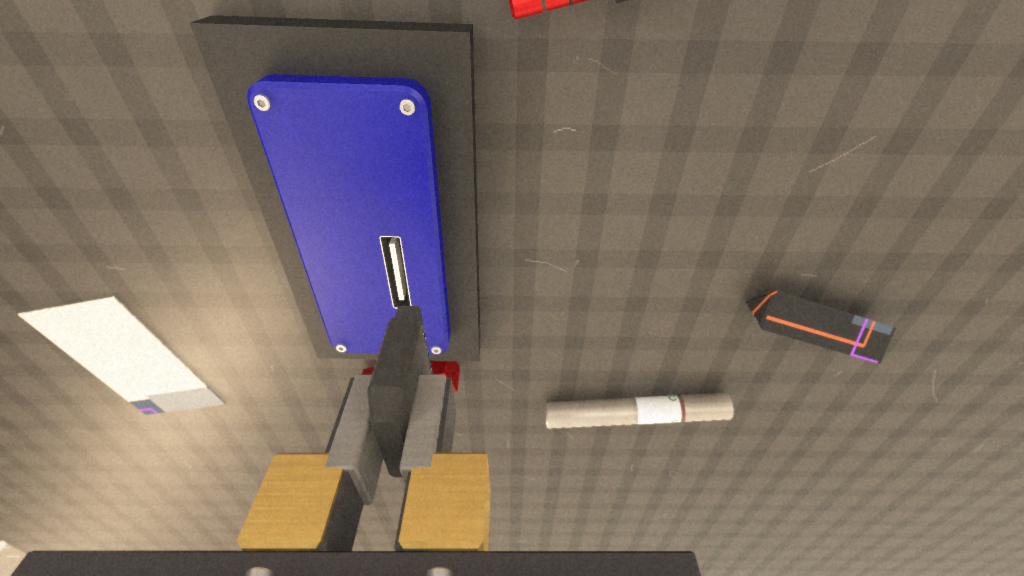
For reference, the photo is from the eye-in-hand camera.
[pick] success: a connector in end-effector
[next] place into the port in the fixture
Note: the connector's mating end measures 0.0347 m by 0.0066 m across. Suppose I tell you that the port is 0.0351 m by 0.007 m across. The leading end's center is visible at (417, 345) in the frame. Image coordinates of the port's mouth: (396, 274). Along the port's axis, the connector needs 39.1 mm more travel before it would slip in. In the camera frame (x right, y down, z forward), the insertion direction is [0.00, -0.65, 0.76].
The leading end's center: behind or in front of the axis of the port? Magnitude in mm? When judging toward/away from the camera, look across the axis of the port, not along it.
in front, 7 mm
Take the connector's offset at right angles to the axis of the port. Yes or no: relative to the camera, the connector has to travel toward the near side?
No
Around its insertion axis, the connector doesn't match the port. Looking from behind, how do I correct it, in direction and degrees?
Clockwise by 2.1°
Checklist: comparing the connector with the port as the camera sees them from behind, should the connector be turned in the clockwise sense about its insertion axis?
Yes
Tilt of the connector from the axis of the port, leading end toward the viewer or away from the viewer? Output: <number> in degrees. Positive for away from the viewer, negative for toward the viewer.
0.0
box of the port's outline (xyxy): [380, 236, 410, 307]
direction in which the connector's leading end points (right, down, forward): [0.00, -0.65, 0.76]
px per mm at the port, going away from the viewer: 1.9
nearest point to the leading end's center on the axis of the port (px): (372, 350)
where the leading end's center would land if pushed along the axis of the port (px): (434, 270)
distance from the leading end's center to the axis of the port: 15 mm
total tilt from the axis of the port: 0.0 degrees
